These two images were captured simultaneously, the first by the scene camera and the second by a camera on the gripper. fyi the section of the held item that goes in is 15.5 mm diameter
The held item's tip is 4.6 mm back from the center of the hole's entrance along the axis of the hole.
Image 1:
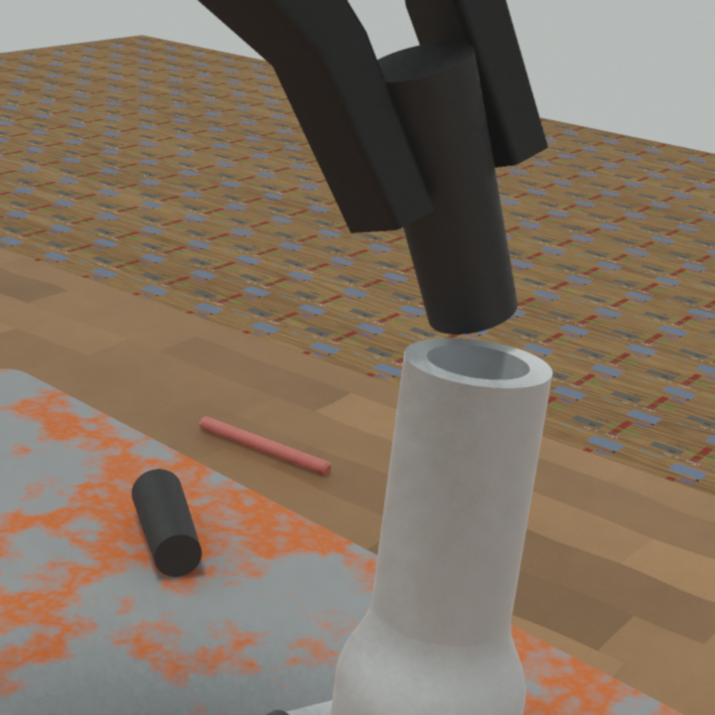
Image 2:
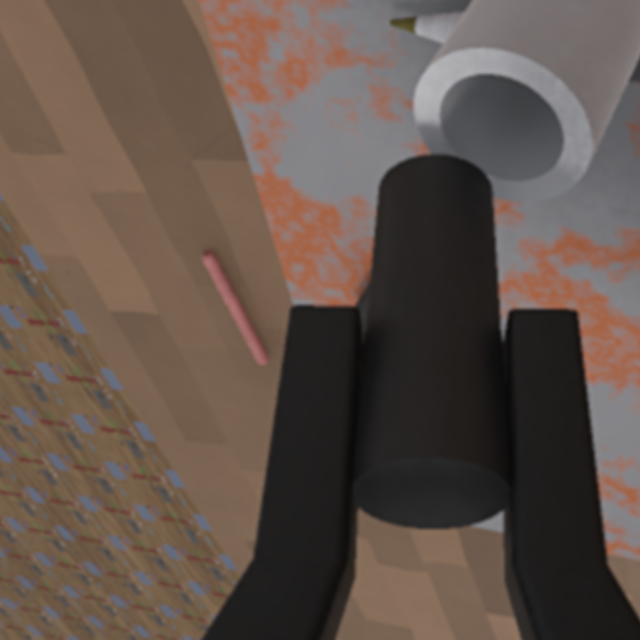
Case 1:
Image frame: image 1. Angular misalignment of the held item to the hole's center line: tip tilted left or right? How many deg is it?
18 degrees right
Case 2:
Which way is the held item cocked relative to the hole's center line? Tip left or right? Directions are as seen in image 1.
right
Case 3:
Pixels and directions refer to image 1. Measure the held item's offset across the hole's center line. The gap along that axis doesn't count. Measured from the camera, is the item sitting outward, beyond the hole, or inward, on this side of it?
Outward
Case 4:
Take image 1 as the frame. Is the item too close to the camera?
No.
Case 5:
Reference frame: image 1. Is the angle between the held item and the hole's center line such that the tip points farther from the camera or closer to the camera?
farther
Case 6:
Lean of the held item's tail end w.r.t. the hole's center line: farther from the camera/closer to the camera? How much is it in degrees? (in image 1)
12 degrees closer
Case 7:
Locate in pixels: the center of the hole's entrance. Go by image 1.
(478, 361)
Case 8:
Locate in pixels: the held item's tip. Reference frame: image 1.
(472, 311)
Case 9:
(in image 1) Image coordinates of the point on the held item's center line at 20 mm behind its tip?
(447, 196)
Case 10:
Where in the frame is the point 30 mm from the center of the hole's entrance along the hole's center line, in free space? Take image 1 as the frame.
(507, 166)
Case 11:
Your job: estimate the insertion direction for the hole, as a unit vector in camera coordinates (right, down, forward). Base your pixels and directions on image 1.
[-0.11, 0.94, 0.31]
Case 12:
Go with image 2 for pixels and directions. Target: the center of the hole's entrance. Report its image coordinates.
(500, 129)
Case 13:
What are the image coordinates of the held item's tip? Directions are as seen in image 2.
(435, 194)
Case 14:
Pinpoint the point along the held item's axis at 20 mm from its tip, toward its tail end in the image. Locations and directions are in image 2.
(433, 325)
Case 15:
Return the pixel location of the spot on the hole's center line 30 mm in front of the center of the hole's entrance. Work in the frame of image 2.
(401, 304)
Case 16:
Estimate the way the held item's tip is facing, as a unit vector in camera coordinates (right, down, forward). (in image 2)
[0.03, -0.81, 0.59]
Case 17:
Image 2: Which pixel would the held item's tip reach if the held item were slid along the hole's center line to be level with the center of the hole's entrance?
(449, 170)
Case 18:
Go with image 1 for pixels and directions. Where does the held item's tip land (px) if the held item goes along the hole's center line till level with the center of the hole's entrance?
(468, 339)
